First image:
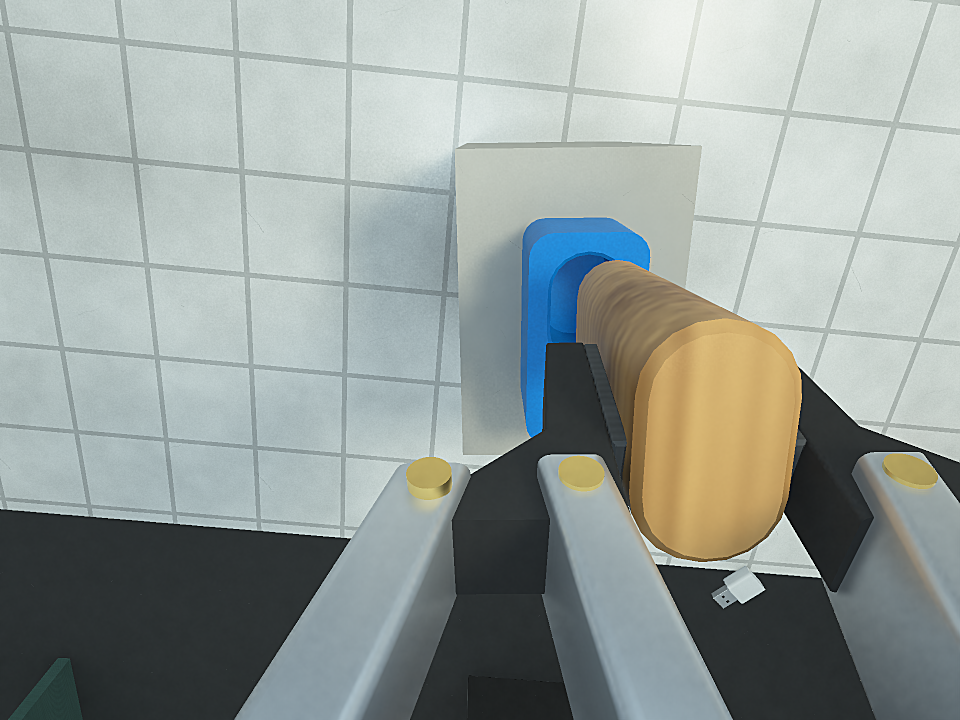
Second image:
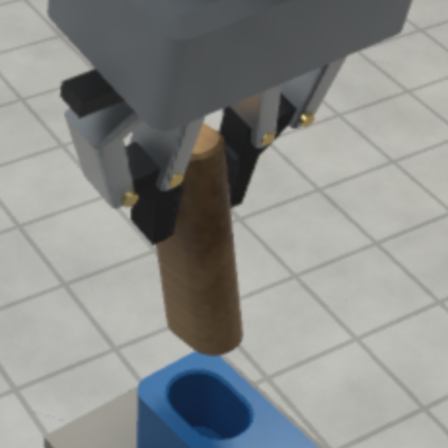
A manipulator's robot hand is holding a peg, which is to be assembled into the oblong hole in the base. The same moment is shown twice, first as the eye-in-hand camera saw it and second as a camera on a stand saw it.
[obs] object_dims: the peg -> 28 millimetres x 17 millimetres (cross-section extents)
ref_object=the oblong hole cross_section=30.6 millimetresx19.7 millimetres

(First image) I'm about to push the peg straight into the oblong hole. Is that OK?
No. Swing the peg's rear end 4° right and 7° down in the image, pivoting on its tip. Move the peg 1 mm left and 5 mm down in the image. Then guide it straight in.
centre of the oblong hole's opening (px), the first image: (586, 310)
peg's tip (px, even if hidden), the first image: (613, 321)
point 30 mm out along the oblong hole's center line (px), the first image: (608, 348)
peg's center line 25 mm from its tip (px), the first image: (633, 346)
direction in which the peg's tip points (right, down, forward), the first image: [0.08, -0.25, 0.97]
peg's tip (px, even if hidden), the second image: (205, 331)
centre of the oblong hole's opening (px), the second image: (209, 403)
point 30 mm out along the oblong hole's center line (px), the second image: (212, 335)
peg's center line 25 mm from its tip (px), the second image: (197, 268)
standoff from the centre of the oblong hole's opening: 27 mm
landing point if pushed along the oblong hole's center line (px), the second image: (202, 391)
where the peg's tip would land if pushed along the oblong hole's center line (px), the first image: (593, 291)
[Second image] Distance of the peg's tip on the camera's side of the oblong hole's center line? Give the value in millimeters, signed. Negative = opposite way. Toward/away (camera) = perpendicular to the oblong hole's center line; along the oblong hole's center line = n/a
-5
